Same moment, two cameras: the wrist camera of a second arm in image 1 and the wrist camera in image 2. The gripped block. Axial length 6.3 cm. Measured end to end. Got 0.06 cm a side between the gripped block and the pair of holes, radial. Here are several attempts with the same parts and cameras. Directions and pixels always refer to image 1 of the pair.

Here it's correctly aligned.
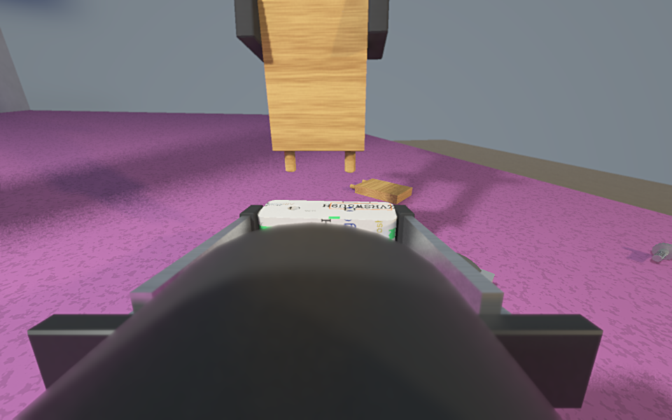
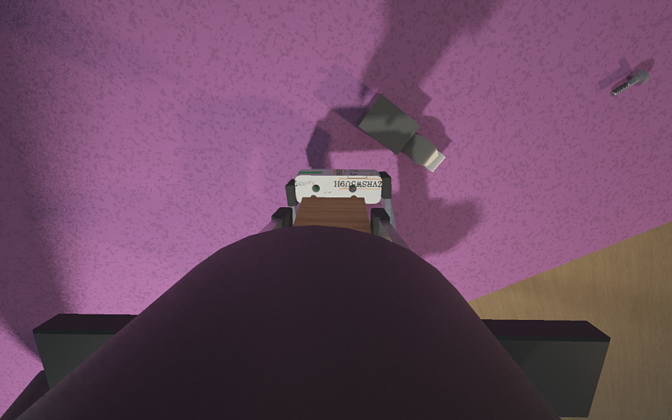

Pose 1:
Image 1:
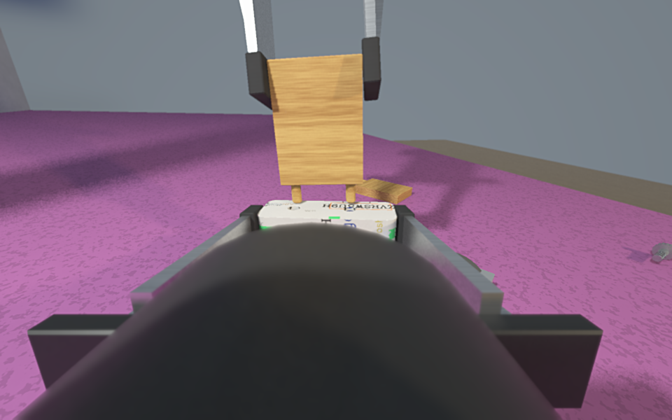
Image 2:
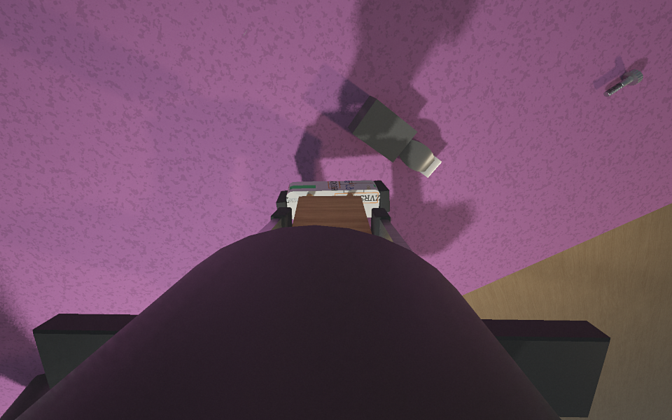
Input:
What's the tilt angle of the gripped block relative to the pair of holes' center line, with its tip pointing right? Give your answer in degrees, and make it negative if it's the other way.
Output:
1.4
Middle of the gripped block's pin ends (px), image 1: (323, 201)
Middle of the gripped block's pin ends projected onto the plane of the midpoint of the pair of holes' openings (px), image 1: (323, 203)
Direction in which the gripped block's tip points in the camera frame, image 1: [0.04, 0.94, 0.34]

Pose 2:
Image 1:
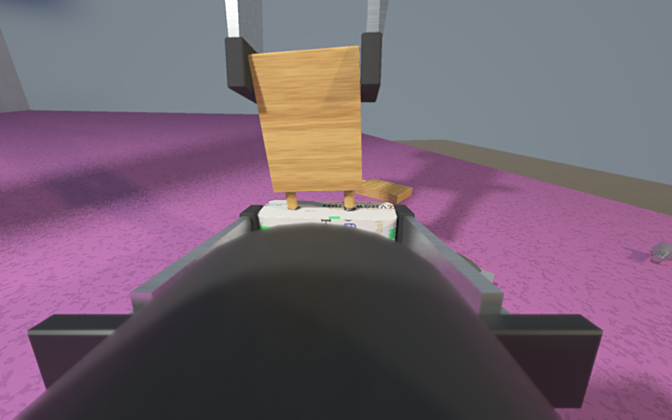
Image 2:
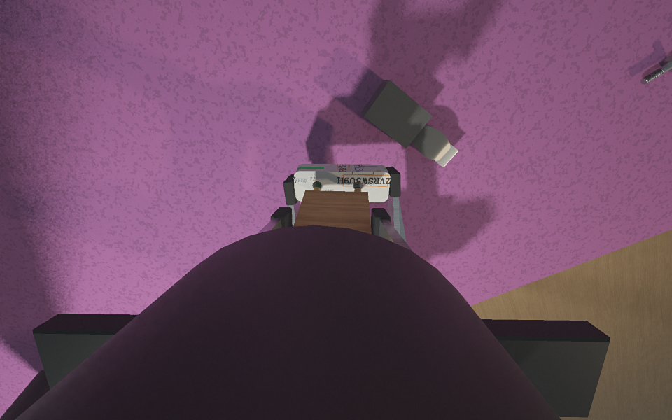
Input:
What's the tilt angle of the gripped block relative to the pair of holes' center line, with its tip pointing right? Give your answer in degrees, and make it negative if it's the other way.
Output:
3.3
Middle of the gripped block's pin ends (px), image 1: (320, 207)
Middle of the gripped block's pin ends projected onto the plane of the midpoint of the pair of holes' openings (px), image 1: (320, 210)
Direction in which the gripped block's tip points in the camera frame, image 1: [0.07, 0.88, 0.47]
